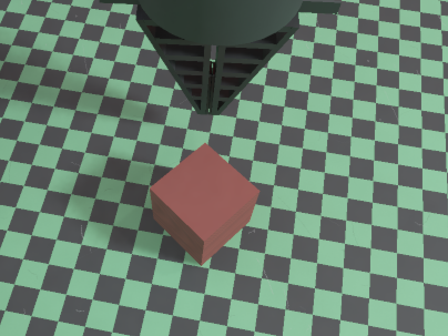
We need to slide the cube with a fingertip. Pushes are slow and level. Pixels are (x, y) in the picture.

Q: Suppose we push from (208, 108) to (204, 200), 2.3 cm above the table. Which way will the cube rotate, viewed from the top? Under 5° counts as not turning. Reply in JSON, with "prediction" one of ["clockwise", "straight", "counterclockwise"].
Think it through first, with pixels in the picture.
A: In the picture, it goes mostly down.
The center of mass is at (203, 206). Projected to the push's height, it's at (203, 200).
The push's line passes through the center of mass.
Pushing down, through the center of mass, slides it with almost no turn.
Answer: {"prediction": "straight"}
